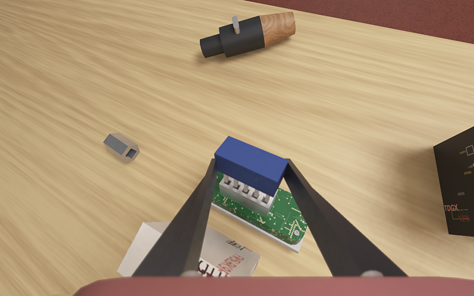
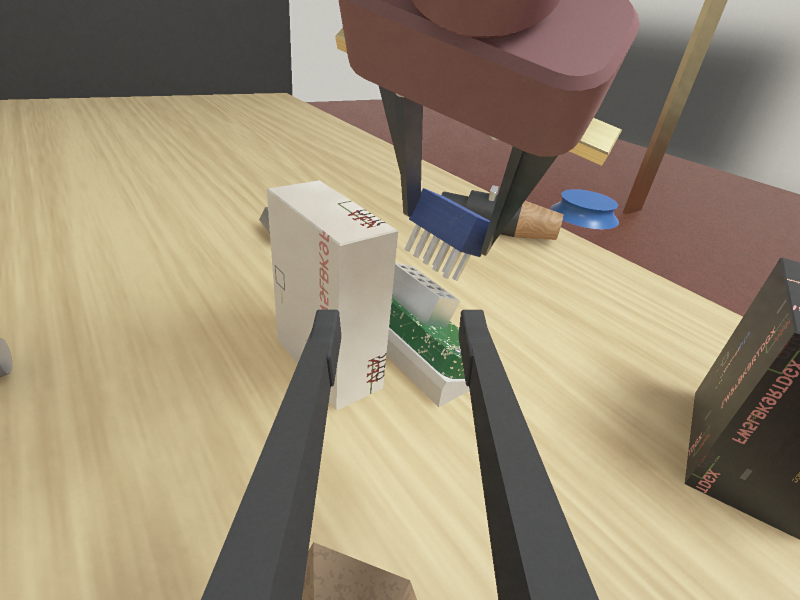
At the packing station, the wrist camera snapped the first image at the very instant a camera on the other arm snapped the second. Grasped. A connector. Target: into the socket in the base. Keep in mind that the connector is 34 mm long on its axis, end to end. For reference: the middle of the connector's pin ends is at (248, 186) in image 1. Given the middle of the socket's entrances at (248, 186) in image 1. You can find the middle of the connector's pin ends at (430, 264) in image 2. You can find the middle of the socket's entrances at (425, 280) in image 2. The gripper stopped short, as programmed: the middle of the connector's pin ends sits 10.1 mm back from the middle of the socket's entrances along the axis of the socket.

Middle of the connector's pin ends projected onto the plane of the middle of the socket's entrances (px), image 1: (248, 193)
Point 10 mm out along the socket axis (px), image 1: (248, 179)

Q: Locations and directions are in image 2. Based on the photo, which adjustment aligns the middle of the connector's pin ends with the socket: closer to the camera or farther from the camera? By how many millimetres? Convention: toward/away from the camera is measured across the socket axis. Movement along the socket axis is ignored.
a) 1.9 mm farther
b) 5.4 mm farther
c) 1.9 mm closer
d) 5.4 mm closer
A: b

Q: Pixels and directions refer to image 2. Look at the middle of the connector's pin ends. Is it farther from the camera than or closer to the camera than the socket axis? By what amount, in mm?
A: 5.4 mm closer
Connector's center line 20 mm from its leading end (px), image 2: (446, 230)

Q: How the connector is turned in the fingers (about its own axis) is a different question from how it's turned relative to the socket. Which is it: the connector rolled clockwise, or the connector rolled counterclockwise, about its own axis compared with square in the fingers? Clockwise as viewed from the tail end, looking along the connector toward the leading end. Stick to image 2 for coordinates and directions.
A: Clockwise
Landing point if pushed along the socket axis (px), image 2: (421, 281)
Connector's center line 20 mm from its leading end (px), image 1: (249, 170)
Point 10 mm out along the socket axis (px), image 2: (433, 264)

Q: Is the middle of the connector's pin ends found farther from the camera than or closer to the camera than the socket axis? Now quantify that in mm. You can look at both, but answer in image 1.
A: 5.6 mm closer

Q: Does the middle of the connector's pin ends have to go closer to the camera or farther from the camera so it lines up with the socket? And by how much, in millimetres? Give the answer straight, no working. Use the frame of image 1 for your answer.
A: 5.6 mm farther
